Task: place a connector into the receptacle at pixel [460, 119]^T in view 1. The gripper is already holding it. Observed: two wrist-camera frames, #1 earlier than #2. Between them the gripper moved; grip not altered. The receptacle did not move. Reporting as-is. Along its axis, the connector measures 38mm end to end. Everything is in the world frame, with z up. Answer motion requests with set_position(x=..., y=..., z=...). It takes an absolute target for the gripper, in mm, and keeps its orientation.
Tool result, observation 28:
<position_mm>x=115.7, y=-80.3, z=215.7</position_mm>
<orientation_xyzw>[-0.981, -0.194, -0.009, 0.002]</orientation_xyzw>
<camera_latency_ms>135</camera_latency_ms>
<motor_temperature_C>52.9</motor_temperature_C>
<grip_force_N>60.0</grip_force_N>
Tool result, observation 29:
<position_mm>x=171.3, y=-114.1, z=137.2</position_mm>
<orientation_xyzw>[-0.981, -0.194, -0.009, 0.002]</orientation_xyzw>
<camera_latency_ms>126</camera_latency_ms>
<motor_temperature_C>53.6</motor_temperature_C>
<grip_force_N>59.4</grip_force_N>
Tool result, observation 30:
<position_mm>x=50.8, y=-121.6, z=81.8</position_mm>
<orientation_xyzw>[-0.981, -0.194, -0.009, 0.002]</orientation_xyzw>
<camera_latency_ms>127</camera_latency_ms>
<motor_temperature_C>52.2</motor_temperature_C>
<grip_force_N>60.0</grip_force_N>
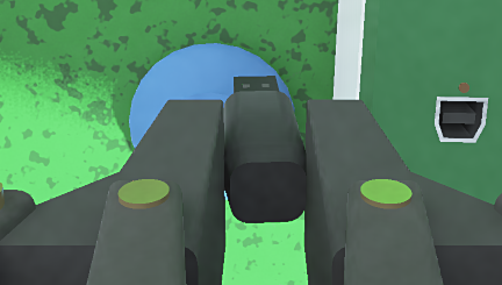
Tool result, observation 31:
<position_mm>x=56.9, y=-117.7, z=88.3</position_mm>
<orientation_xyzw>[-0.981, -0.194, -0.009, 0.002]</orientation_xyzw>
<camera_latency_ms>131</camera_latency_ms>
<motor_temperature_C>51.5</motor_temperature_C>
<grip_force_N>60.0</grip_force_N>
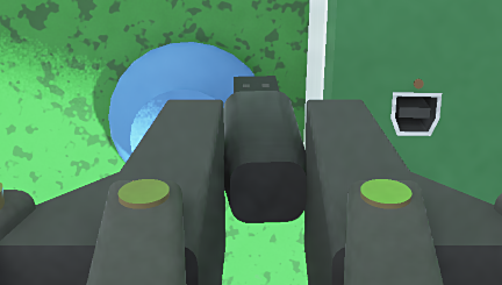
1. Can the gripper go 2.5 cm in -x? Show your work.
Now at x=56.9, y=-117.7, z=88.3
Move by x=-25.0, y=0.0, z=0.0
x: 56.9 - 25.0 = 31.9
y: -117.7 + 0.0 = -117.7
z: 88.3 + 0.0 = 88.3
=> set_position(x=31.9, y=-117.7, z=88.3)
